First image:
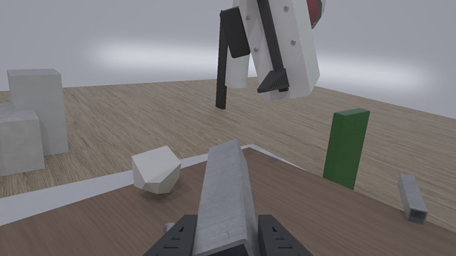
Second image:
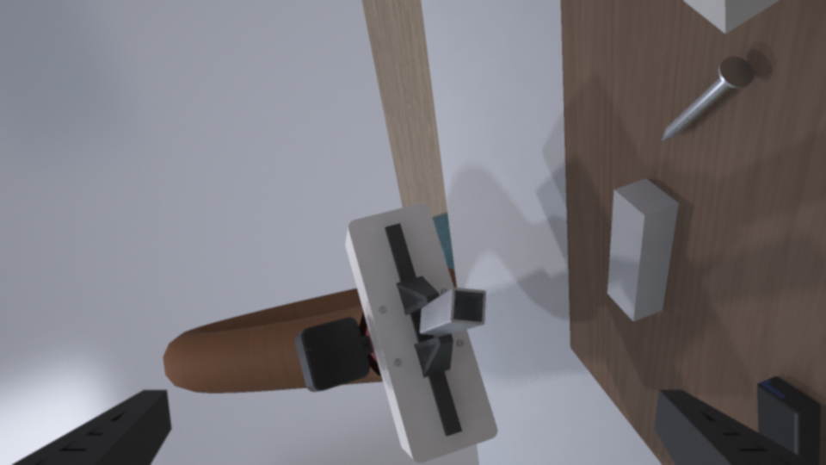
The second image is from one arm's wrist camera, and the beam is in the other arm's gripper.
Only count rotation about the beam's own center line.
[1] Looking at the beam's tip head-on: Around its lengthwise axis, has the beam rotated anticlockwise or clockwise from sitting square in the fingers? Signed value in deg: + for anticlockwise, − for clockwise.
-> -21
